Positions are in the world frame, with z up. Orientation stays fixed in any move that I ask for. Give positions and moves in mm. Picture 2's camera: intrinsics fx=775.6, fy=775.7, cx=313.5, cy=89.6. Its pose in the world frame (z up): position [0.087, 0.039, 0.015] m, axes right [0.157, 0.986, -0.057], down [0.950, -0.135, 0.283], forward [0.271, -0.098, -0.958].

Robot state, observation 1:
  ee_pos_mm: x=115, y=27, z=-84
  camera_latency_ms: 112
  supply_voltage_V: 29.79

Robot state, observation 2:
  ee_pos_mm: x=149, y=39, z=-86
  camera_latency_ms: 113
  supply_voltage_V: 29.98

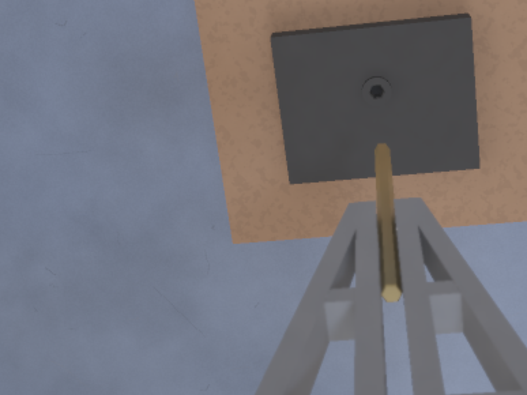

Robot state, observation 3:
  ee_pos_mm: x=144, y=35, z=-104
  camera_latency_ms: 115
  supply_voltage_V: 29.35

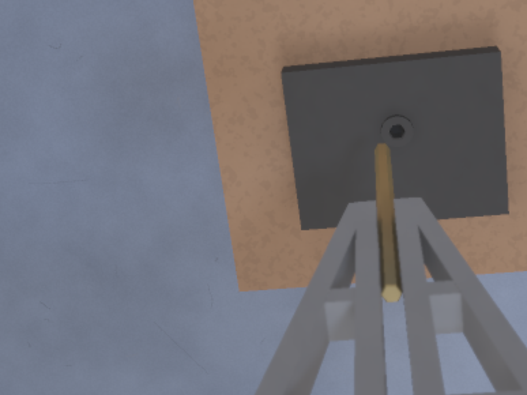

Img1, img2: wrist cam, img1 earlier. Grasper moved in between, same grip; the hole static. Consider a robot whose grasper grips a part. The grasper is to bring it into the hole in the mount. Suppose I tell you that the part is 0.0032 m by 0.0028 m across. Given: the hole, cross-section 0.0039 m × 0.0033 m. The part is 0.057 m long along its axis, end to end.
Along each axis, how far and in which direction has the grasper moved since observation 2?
x=-5, y=-4, z=-18

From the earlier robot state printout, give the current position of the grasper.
x=144, y=35, z=-104
